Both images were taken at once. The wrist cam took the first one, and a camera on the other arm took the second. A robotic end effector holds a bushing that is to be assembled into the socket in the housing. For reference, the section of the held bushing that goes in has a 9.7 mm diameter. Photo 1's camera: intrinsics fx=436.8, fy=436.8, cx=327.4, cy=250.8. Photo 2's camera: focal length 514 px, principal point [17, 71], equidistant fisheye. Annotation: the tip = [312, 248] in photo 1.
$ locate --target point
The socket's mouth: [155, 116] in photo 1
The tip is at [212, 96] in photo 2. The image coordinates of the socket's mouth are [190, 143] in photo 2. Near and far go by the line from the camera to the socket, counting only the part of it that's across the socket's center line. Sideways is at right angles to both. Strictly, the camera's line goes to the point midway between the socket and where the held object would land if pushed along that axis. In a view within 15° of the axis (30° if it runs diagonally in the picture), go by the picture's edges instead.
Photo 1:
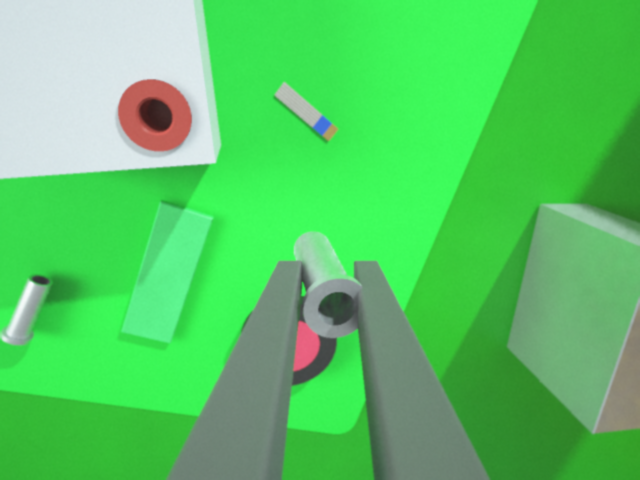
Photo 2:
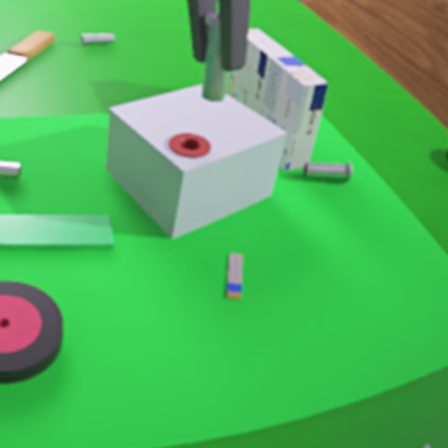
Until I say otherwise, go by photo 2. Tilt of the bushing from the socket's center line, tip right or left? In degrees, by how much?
0.0°
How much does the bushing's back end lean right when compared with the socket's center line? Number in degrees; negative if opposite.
0.0
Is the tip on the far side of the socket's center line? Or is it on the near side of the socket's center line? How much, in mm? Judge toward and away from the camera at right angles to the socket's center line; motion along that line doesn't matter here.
53.3 mm to the near side
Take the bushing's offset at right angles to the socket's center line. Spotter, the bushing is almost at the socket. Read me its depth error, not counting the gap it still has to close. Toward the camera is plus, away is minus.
+53.3 mm
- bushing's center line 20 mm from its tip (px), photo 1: [325, 281]
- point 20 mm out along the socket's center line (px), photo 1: [143, 121]
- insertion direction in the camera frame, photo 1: [-0.18, -0.36, 0.91]
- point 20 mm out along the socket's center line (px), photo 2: [194, 111]
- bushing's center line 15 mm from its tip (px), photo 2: [217, 61]
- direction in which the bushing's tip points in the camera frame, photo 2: [0.03, 0.91, 0.41]
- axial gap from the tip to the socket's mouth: 55.5 mm
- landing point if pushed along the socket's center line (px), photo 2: [194, 206]
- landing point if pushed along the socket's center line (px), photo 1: [290, 196]
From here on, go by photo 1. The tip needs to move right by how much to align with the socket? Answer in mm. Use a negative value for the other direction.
-44.8
